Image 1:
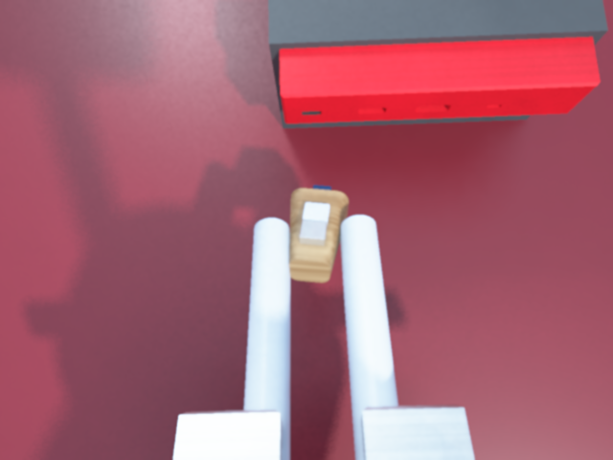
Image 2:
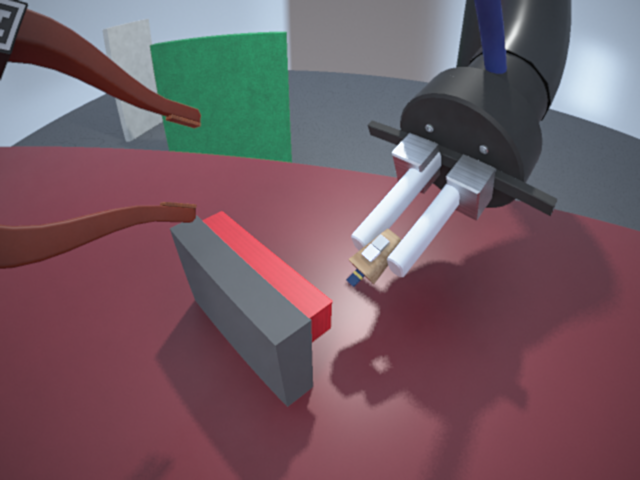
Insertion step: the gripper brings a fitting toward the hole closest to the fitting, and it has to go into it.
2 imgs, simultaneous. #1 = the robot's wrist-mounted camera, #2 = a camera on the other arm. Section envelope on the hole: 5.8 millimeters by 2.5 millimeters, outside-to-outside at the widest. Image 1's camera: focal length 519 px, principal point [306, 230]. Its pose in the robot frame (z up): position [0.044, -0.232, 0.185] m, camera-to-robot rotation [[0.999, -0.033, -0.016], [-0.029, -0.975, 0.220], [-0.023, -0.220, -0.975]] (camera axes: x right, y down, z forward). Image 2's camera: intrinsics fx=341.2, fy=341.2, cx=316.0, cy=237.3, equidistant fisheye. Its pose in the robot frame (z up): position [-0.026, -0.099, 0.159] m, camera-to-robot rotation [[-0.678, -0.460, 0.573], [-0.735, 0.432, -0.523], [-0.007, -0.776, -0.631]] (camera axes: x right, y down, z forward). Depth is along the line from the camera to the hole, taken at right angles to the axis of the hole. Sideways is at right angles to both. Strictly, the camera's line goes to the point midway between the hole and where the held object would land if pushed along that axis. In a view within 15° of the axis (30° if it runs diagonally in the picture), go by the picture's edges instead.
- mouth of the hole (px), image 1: [311, 113]
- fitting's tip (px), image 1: [322, 188]
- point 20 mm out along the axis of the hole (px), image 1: [313, 177]
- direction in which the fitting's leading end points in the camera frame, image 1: [0.12, -0.71, 0.69]
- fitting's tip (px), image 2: [349, 283]
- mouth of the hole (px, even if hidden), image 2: [319, 306]
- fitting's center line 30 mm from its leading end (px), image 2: [392, 239]
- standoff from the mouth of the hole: 22.1 mm
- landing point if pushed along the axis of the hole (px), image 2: [315, 308]
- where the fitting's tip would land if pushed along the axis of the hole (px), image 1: [319, 118]
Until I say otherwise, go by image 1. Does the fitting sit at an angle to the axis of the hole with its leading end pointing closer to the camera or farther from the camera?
farther
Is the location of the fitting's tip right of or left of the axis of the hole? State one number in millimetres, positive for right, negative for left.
+2.3
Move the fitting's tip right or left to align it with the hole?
left
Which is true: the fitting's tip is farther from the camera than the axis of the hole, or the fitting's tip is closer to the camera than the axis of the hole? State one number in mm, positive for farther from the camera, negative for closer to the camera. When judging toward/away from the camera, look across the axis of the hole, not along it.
+3.7
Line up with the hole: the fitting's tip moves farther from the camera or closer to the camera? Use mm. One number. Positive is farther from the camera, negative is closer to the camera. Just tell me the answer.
-3.7
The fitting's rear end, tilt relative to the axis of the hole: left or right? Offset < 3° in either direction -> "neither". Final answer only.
left
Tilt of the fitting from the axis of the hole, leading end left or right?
right
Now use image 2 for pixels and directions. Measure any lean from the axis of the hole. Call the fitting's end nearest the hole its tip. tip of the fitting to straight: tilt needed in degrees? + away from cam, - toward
-32°
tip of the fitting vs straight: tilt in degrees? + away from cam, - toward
+32°
